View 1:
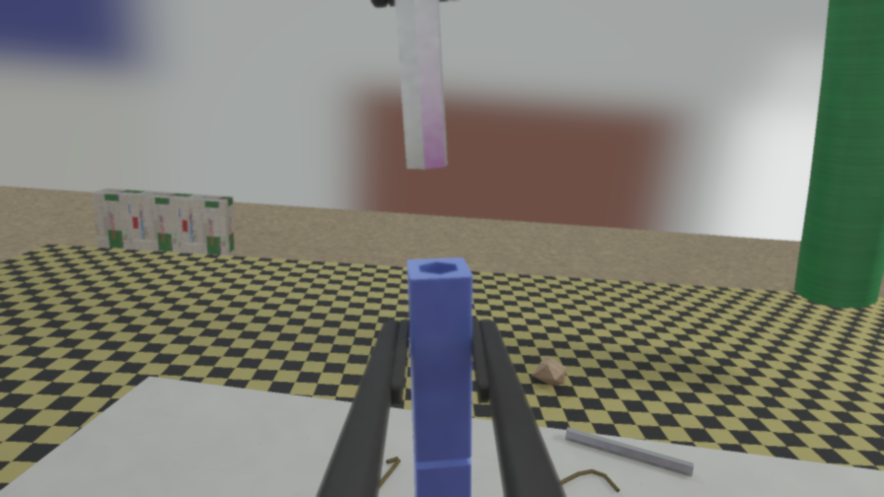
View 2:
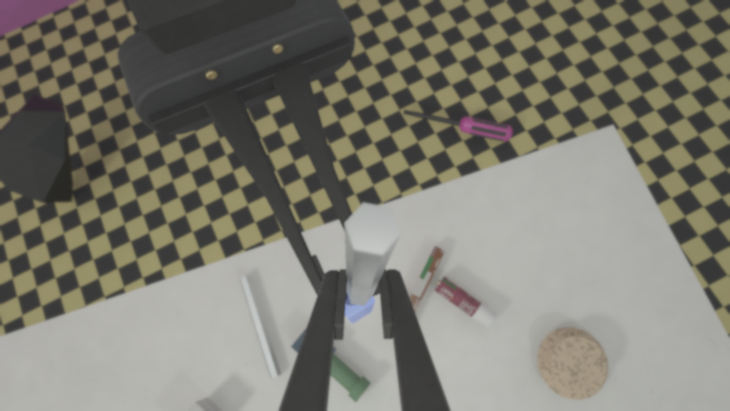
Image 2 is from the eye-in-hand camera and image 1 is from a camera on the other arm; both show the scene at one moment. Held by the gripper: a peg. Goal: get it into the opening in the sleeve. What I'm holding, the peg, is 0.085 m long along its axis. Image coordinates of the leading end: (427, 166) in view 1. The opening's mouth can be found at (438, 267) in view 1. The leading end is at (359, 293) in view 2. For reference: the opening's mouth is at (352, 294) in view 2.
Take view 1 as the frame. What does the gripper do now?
Tilt the peg's tail end 2 degrees right, pivoting on its leading end. Roll it 12 degrees counterclockwise, as seen from its tail end. Shift the peg 2 mm right and 3 mm closer to the camera. Then slide it straight in.
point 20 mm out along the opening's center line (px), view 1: (436, 175)
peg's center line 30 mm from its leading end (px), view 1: (418, 11)
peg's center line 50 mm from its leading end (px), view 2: (364, 267)
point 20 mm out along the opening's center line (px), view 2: (351, 289)
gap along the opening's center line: 22 mm
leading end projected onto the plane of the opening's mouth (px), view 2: (360, 298)
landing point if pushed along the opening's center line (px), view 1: (429, 264)
